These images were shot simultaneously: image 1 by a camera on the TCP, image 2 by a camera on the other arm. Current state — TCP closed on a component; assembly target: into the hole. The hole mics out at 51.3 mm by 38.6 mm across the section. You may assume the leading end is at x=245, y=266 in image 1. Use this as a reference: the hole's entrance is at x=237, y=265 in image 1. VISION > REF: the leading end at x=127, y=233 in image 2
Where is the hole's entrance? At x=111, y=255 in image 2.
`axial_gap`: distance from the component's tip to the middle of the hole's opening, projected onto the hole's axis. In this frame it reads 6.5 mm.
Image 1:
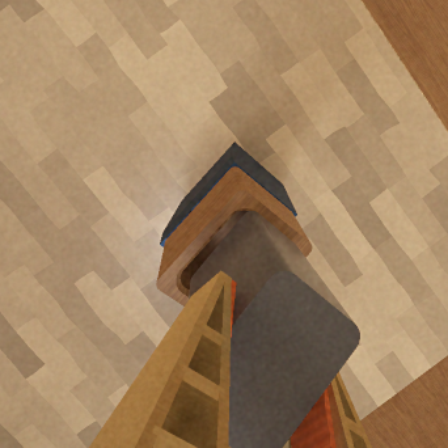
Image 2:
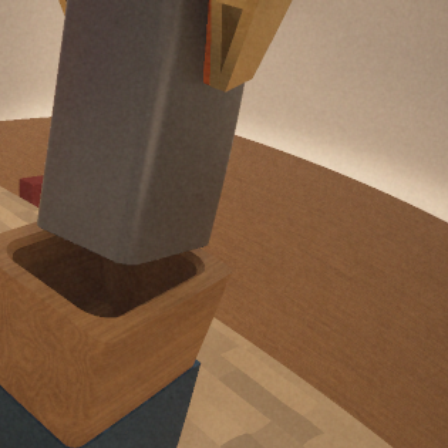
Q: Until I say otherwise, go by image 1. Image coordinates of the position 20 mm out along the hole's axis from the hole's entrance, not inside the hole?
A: x=241, y=290
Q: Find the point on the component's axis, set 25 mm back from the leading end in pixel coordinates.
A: x=252, y=289
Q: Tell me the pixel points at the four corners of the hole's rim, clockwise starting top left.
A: x=242, y=206, x=296, y=249, x=231, y=321, x=174, y=282
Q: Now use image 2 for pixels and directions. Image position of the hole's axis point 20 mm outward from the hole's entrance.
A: x=125, y=195
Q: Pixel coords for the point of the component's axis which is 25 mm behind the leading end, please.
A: x=143, y=151
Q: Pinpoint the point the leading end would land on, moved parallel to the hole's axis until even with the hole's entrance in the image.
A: x=122, y=252
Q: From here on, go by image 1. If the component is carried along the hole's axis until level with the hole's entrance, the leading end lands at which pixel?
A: x=244, y=258
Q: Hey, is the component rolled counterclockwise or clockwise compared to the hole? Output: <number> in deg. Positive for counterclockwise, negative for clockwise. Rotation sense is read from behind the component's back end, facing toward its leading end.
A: 0
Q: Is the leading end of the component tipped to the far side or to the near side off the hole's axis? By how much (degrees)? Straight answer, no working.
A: far side, 10°
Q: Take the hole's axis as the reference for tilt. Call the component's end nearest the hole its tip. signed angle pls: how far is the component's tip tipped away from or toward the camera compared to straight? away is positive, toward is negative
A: +10°
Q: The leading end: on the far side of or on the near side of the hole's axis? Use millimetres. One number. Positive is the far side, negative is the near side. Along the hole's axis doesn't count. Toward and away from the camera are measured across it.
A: -3
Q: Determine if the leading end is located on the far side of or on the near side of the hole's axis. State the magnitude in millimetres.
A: near side, 3 mm
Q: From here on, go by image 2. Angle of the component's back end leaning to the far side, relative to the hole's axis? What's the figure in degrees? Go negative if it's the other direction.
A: +10
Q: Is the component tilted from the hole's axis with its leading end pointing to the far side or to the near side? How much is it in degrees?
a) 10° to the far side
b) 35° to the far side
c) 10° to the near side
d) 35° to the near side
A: c
